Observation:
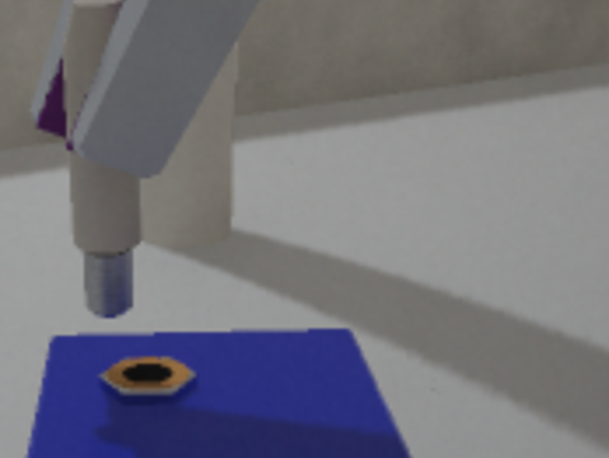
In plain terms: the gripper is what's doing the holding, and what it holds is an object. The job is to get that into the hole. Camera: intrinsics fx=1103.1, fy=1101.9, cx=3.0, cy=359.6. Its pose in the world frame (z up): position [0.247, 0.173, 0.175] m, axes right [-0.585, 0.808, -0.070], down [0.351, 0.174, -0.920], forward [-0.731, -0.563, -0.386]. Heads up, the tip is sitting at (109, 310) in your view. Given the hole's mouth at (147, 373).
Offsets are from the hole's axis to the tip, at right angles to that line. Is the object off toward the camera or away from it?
away
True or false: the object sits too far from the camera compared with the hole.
True
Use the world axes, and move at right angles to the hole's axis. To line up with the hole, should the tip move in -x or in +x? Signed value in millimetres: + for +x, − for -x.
1
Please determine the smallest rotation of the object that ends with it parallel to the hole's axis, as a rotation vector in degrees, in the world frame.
[3, -6, 0]
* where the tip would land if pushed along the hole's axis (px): (111, 363)
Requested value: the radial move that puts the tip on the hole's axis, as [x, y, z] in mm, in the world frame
[1.1, 8.2, 0.0]
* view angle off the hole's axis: 66 deg
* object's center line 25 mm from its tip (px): (104, 181)
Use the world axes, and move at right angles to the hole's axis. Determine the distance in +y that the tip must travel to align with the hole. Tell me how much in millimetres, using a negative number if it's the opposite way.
8
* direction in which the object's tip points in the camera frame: [0.08, 0.87, 0.49]
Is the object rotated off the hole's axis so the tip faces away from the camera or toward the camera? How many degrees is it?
7 deg away
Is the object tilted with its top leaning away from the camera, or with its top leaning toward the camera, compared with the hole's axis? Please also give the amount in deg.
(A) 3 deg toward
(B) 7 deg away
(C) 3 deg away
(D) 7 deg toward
D
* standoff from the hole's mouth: 11 mm
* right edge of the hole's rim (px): (173, 372)
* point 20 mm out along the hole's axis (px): (145, 269)
